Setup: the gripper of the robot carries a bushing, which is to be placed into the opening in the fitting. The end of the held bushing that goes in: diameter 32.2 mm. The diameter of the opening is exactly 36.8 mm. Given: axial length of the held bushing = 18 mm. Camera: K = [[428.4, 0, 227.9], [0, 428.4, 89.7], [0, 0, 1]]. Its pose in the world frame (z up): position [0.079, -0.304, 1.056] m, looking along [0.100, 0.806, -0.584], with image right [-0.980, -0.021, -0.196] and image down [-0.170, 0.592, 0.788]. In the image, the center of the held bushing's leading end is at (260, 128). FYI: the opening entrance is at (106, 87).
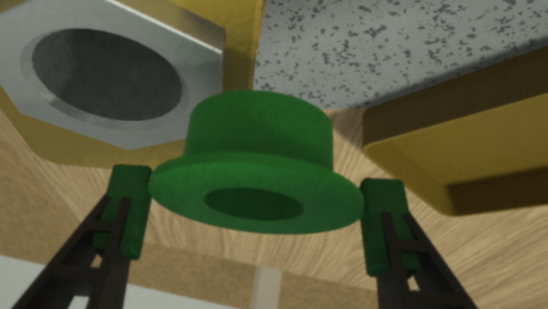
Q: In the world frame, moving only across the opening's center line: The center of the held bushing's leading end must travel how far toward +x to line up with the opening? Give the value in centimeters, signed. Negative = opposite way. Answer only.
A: 3.8
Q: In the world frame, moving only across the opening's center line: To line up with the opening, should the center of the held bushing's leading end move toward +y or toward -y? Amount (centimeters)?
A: 0.1 cm +y
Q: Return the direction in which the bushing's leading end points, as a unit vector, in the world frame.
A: [0.08, -0.07, -0.99]
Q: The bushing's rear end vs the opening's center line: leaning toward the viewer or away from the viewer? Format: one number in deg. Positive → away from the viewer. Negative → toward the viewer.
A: 4
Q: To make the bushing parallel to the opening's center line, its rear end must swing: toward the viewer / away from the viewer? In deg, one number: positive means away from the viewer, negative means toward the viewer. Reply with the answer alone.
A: -4
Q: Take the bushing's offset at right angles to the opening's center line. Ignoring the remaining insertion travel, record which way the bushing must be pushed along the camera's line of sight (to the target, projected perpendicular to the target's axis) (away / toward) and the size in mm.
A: Away, 8 mm
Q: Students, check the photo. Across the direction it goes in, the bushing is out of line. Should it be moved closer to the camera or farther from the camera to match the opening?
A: Farther
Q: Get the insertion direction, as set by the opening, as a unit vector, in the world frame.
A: [0.10, 0.00, -0.99]
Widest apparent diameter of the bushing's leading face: 143 px
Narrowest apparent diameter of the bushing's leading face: 66 px
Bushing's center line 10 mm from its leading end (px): (256, 169)
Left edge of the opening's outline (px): (29, 73)
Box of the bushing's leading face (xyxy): [190, 90, 332, 157]
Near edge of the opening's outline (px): (103, 37)
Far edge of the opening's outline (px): (109, 125)
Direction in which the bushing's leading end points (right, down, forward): [0.12, -0.84, 0.53]
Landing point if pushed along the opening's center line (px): (261, 97)
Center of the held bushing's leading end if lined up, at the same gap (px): (97, 116)
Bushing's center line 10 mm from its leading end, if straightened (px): (257, 168)
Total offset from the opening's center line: 3.8 cm
